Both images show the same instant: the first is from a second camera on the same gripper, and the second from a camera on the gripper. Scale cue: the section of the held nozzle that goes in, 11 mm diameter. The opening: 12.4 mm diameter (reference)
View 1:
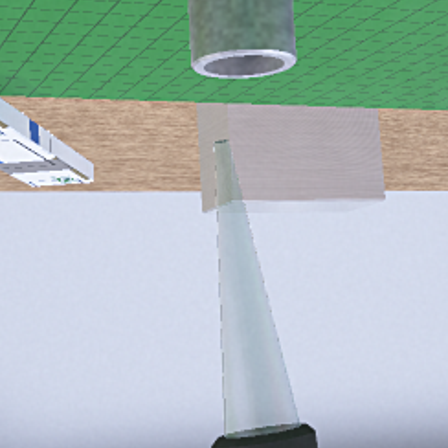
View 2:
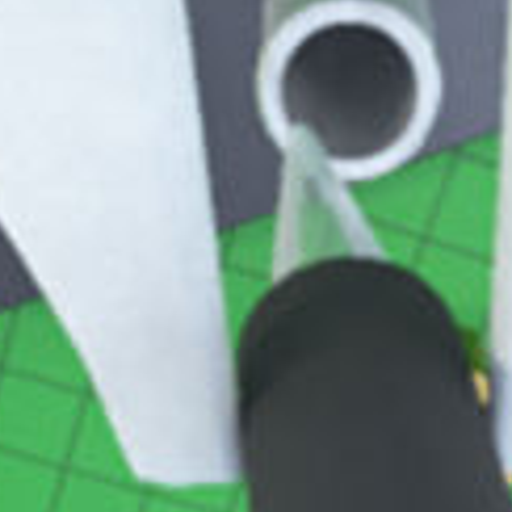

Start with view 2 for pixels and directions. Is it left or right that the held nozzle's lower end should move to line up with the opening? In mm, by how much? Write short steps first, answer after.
Tip at [300, 137], opening at [349, 92]
Gap along the axis ≈ 11.5 mm
Pushed straight in, it lands at [302, 94]
Its miss has a component of 47.0 px left
Scale that way ≈ 11.39 px/mm
Offset = 47.0 / 11.39 = 4.1 mm
=> Right, 4.1 mm
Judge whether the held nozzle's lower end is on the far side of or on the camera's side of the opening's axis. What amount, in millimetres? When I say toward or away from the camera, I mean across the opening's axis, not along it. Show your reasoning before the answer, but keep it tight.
View 2: tip at [300, 137], opening at [349, 92]
View 1: tip at [221, 141], opening at [244, 65]
Let g be the gap along the axis, d the offset away from view 2's camera, and s the offset to the right in view 2
s ≈ -4.1 mm
In view 2 it looks 3.4 mm out along the axis: 0.3 g + 0.95 d + 0.04 s = 3.4
In view 1 it looks 11.1 mm out along the axis: 0.97 g + 0.25 d + 0.02 s = 11.1
Solving: g = 11.5 mm, d = 0.1 mm
=> Far side, 0.1 mm
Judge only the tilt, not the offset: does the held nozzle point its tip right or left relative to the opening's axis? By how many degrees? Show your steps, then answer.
Tip at [300, 137]
50 mm back along its center line: [359, 412]
If it were straight, that would be at [291, 407]
The difference has a component of 67.8 px right
At about 16.12 px/mm, that's 67.8 / 16.12 = 4.2 mm
Its back end leans asin(4.2 / 50) = 5° that way, so its tip points left
=> Left, 5 degrees
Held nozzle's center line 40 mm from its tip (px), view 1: [260, 415]
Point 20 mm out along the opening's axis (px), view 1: [252, 196]
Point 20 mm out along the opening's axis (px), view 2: [351, 172]
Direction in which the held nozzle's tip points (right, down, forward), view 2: [-0.10, -0.60, 0.80]
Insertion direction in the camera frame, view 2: [-0.02, -0.59, 0.81]
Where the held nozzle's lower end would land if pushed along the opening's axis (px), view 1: [217, 67]
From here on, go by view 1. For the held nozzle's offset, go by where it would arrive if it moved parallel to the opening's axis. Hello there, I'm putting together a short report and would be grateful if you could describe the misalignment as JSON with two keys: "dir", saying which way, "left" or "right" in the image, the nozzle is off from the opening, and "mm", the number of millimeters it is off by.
{"dir": "left", "mm": 4.1}
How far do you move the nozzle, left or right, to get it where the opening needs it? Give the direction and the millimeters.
4.1 mm right
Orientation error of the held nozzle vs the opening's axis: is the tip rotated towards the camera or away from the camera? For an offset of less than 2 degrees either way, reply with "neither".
neither
